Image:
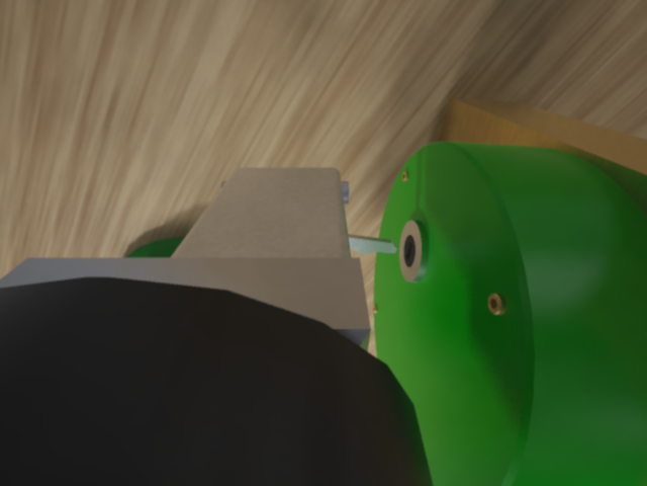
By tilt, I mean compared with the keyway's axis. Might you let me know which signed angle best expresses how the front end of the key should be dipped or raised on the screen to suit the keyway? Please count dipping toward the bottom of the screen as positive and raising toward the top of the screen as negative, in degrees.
-5°
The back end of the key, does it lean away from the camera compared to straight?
No
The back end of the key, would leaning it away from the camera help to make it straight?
Yes
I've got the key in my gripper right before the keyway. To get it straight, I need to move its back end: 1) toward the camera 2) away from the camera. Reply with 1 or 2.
2
